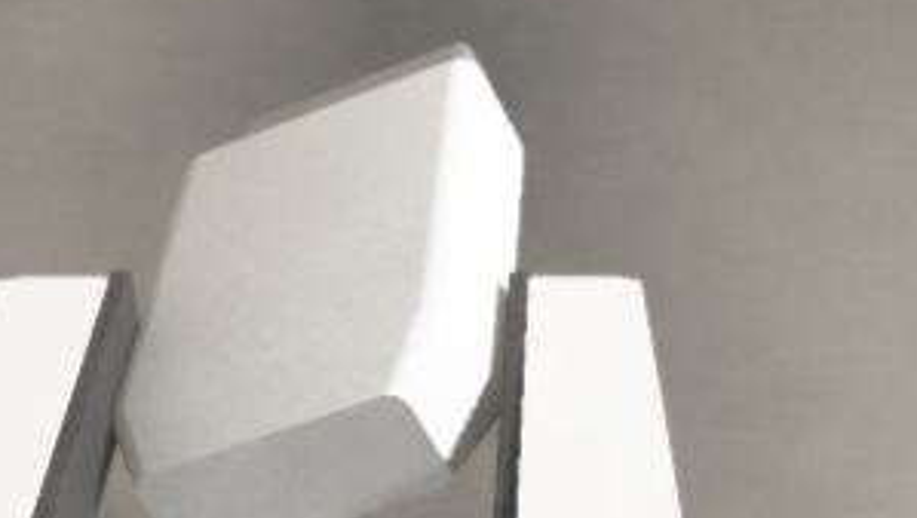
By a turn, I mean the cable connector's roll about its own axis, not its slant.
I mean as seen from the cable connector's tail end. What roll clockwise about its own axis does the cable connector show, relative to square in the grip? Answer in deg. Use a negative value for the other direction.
-23.4
